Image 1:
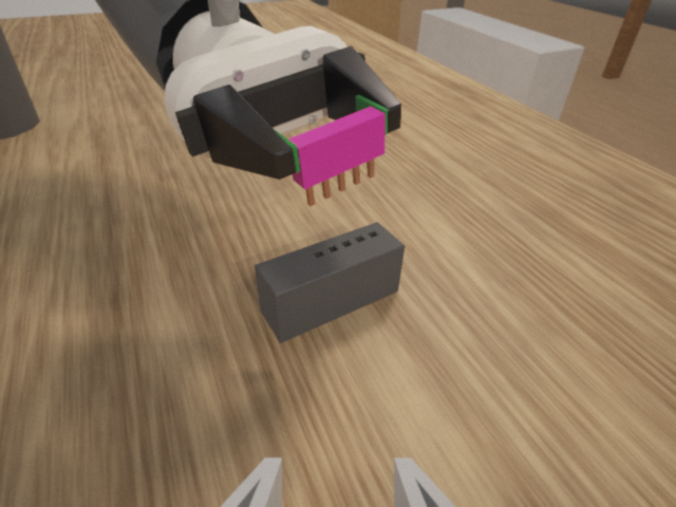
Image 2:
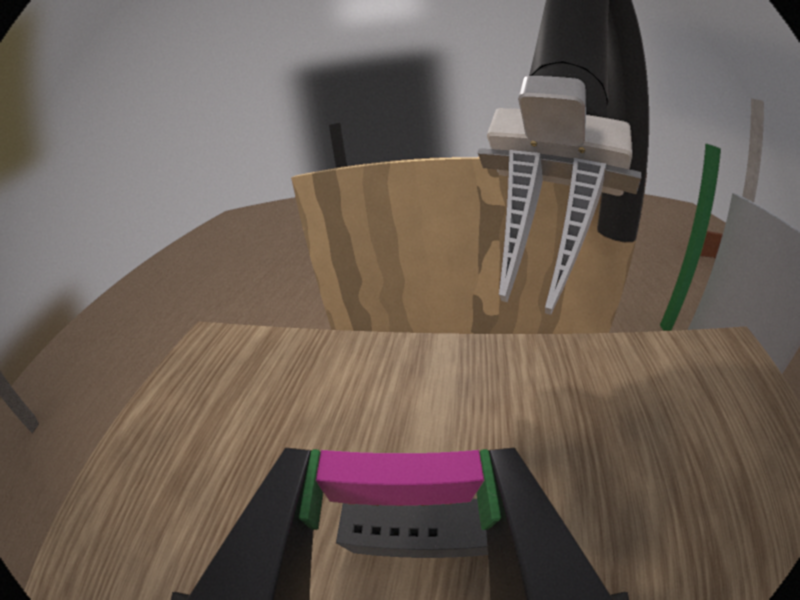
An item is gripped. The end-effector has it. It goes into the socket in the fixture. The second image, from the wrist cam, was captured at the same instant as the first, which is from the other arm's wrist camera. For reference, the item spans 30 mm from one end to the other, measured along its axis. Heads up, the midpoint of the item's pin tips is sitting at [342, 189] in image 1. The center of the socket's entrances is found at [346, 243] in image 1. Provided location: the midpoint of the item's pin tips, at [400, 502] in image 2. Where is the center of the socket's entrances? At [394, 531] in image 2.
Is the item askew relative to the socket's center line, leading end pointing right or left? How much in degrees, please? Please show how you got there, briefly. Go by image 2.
Leading end at [400, 502]
30 mm back along its center line: [400, 468]
If it were straight, that would be at [386, 468]
The difference has a component of 13.3 px right
At about 4.04 px/mm, that's 13.3 / 4.04 = 3.3 mm
Its back end leans asin(3.3 / 30) = 6° that way, so its leading end points left
Final answer: 6° left
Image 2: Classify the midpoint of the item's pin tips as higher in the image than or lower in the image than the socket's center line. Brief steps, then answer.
Leading end at [400, 502], socket at [394, 531]
Gap along the axis ≈ 34.6 mm
Pushed straight in, it lands at [408, 524]
Its miss has a component of 6.7 px toward the top of the picture
Scale that way ≈ 2.1 px/mm
Offset = 6.7 / 2.1 = 3.2 mm
Final answer: Higher
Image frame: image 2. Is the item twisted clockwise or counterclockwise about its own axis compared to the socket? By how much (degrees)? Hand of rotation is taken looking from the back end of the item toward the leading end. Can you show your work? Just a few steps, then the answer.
Across its leading end, its midline runs from [347, 500] to [452, 500]
Matched to the socket, that would run from [348, 497] to [452, 504]
So it's rolled about 4° counterclockwise
Final answer: 4° counterclockwise
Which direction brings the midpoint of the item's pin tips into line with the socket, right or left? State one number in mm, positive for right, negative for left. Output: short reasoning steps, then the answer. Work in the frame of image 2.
Leading end at [400, 502], socket at [394, 531]
Gap along the axis ≈ 34.6 mm
Pushed straight in, it lands at [408, 524]
Its miss has a component of 14.2 px right
Scale that way ≈ 2.36 px/mm
Offset = 14.2 / 2.36 = 6.0 mm
Final answer: -6.0
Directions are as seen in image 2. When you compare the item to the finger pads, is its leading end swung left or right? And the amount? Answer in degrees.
0°
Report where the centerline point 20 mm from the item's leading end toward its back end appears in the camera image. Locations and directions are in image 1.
[338, 149]
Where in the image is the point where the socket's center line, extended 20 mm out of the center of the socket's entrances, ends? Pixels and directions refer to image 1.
[347, 210]
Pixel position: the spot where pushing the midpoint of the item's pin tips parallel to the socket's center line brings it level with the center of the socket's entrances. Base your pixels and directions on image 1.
[340, 250]
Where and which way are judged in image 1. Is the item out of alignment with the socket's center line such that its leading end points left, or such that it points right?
Right
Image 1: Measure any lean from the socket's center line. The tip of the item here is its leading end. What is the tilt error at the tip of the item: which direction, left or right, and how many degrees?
Right, 5°
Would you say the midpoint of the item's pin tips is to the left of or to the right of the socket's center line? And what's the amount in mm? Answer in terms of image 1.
2.9 mm left
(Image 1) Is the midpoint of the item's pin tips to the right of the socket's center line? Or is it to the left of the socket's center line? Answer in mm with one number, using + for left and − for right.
2.9
